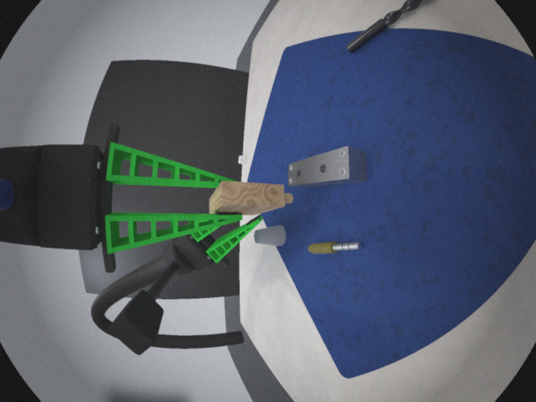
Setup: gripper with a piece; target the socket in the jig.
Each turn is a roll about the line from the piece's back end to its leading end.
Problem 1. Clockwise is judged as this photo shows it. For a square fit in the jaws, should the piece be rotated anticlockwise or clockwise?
clockwise
